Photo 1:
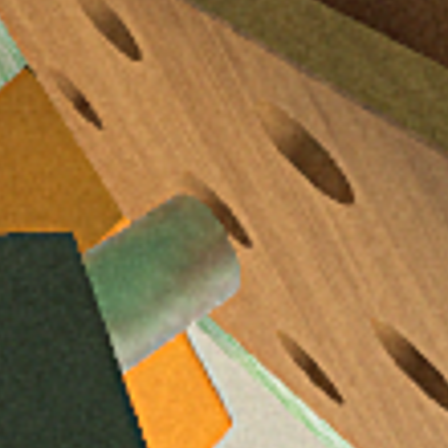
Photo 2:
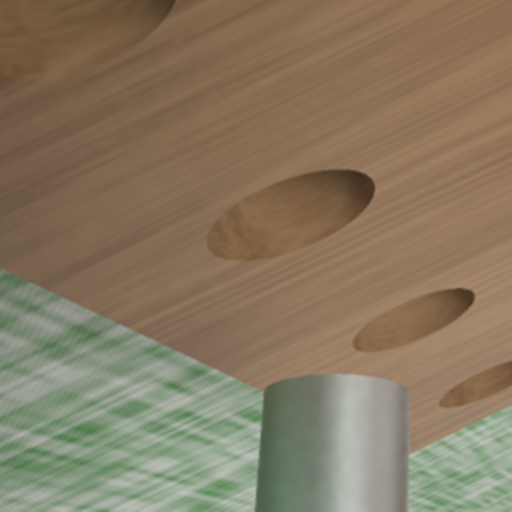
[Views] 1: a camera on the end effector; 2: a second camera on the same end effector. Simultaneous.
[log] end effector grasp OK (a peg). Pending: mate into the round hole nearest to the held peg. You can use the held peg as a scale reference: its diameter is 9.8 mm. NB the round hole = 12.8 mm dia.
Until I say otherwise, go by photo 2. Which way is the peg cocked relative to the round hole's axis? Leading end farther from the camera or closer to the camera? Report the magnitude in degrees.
0°

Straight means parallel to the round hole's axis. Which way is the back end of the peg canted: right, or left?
It's canted left.

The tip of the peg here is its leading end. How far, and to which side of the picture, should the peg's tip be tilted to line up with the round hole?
21° to the left

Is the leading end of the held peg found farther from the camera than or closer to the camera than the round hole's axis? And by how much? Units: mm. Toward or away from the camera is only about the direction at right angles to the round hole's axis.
0 mm
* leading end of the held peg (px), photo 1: (203, 244)
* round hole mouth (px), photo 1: (302, 152)
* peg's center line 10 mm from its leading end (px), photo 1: (118, 301)
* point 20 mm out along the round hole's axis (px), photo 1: (154, 308)
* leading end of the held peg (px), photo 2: (337, 394)
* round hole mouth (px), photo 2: (292, 216)
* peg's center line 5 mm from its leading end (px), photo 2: (333, 473)
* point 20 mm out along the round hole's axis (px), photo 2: (386, 489)
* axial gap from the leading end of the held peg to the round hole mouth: 13 mm
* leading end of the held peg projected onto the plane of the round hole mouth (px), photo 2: (279, 223)
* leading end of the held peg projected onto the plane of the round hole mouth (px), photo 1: (298, 144)

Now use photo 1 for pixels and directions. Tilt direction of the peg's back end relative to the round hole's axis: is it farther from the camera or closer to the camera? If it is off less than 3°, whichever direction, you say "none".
closer
